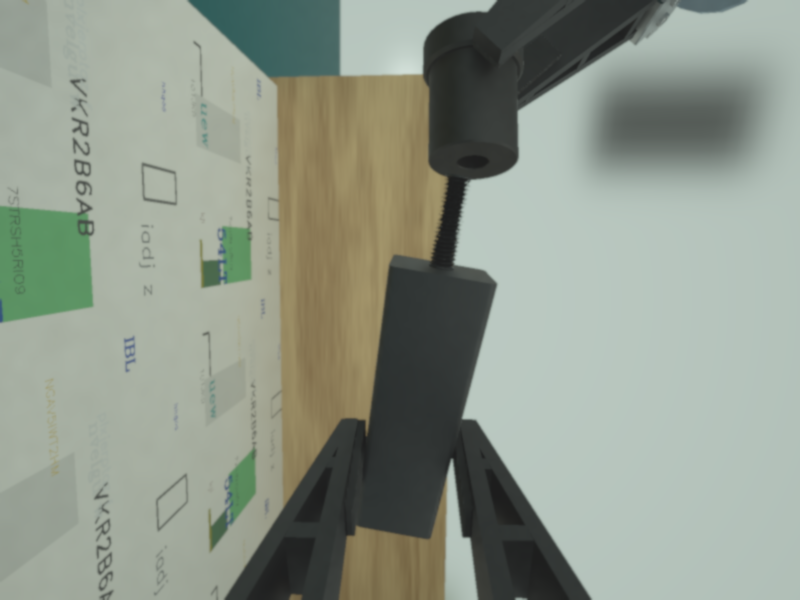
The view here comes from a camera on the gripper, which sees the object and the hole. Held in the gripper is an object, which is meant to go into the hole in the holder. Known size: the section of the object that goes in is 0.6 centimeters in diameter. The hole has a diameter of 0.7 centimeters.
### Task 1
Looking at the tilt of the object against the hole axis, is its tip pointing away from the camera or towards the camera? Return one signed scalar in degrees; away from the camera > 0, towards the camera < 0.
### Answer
-20
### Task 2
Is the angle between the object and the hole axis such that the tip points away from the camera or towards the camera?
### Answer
Towards
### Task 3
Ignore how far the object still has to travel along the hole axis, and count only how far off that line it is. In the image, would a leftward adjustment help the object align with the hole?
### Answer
No
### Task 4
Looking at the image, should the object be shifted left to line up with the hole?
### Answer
No
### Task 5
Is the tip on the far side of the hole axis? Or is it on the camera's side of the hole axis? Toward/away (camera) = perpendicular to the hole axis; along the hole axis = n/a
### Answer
Camera's side
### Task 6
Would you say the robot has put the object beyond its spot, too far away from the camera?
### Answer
No
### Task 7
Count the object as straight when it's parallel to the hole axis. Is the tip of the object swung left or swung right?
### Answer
It's swung right.
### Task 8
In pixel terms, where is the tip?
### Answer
(458, 175)
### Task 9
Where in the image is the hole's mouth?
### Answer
(472, 162)
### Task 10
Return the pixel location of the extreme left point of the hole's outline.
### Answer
(457, 163)
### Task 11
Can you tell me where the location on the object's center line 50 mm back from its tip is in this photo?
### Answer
(417, 390)
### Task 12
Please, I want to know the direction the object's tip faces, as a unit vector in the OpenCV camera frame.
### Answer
[0.17, -0.97, -0.20]
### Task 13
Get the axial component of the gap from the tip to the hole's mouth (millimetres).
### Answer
4.6 mm
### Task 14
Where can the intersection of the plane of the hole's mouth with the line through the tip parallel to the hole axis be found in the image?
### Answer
(458, 156)
